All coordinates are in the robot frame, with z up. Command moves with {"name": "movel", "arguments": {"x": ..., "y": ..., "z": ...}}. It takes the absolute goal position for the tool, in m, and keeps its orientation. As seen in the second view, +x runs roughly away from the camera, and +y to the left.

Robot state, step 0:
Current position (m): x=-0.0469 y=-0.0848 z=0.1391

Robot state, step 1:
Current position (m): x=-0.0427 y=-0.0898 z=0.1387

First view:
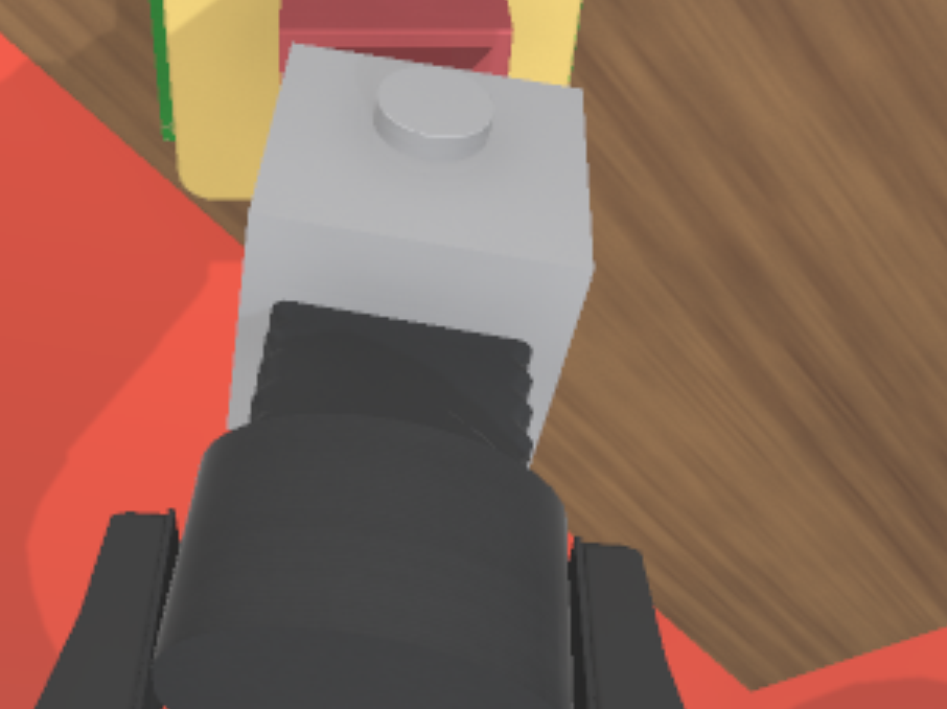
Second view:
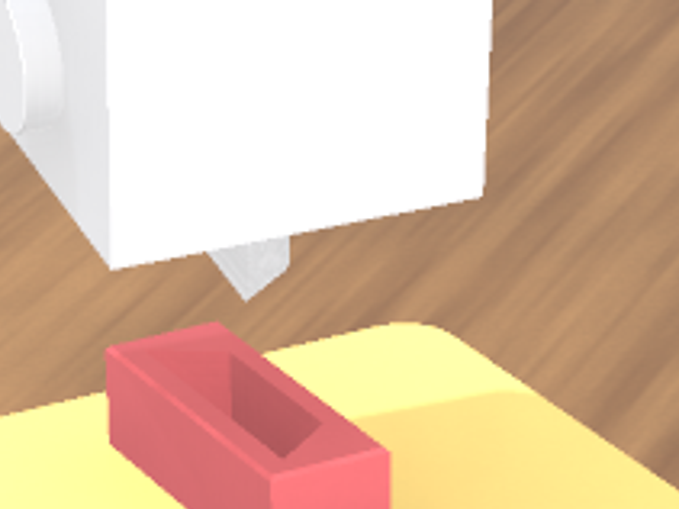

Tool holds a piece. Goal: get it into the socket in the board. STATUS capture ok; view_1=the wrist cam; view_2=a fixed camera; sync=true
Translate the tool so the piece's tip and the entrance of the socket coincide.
{"name": "movel", "arguments": {"x": -0.0446, "y": -0.0913, "z": 0.1246}}
